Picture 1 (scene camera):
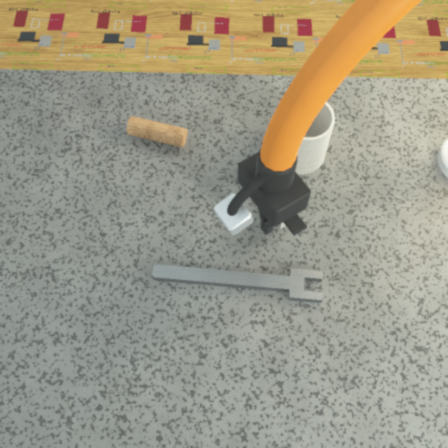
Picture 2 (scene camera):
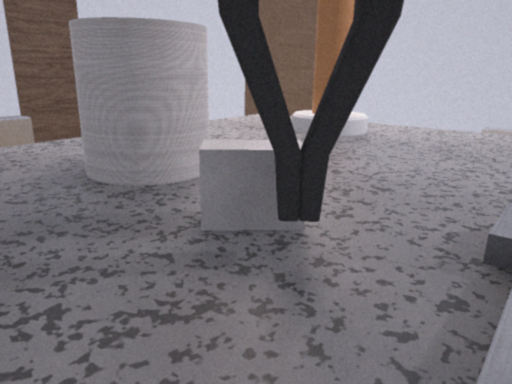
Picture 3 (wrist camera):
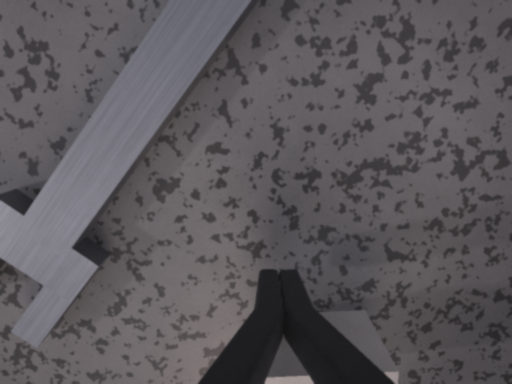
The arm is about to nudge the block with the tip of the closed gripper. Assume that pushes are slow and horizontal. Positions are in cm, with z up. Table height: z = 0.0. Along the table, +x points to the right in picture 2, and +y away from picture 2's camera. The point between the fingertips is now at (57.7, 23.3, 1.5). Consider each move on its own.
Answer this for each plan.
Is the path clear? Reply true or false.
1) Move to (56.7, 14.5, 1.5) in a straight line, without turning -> true
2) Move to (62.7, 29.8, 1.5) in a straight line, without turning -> false
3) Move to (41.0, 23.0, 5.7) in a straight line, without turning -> true
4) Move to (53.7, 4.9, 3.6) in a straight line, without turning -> true
